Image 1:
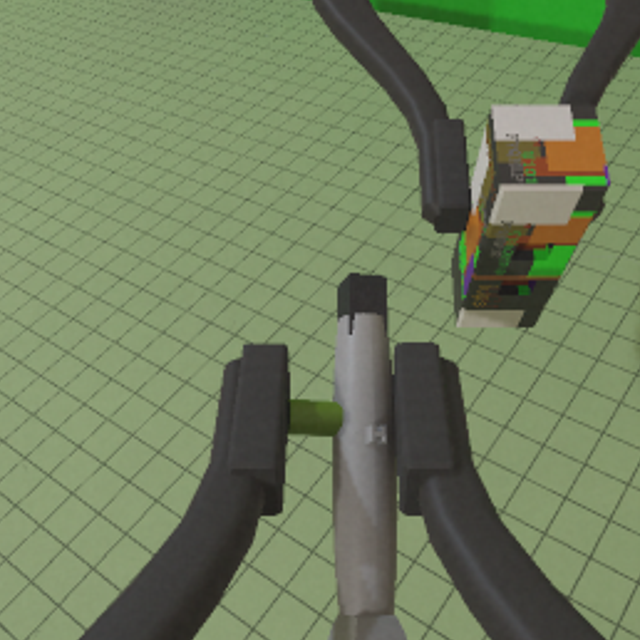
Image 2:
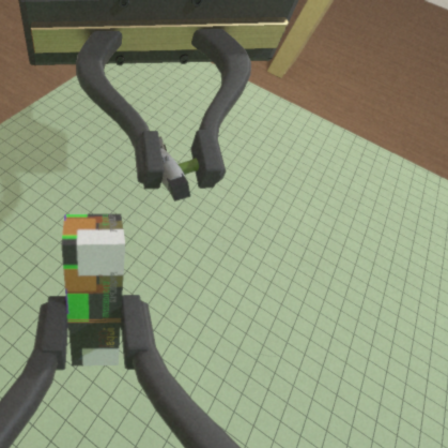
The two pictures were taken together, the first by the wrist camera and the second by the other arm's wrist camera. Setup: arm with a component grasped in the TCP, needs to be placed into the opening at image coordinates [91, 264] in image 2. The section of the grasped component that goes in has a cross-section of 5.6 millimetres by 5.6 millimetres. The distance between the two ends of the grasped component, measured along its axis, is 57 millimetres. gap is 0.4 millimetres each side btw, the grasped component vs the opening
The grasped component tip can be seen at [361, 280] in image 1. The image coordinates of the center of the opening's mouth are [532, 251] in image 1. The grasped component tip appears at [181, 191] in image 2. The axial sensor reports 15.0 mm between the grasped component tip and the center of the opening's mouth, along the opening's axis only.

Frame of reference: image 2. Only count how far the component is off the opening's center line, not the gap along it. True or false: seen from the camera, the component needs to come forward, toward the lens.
False

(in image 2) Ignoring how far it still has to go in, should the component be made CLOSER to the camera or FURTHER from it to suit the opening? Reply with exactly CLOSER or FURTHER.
FURTHER

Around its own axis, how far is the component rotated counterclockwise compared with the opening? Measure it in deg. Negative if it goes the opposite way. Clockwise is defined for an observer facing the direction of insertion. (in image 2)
-17

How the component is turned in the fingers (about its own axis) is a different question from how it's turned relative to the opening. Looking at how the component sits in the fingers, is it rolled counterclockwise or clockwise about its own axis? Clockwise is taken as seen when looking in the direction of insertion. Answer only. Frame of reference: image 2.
clockwise

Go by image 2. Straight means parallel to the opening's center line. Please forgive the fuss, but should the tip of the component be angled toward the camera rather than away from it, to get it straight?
No

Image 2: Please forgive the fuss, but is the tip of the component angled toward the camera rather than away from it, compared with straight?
Yes
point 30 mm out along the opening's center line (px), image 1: [554, 419]
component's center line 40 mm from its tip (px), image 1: [365, 577]
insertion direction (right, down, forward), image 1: [0.00, -0.88, 0.47]
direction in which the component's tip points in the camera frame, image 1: [0.00, -0.93, 0.36]
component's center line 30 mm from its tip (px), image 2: [164, 165]
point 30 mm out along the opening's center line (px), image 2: [91, 217]
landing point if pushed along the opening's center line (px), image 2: [192, 215]
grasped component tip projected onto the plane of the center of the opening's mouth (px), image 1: [360, 193]

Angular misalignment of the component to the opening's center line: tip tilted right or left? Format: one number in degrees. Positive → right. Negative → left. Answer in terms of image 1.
1

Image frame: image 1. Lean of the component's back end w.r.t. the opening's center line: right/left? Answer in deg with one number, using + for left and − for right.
1
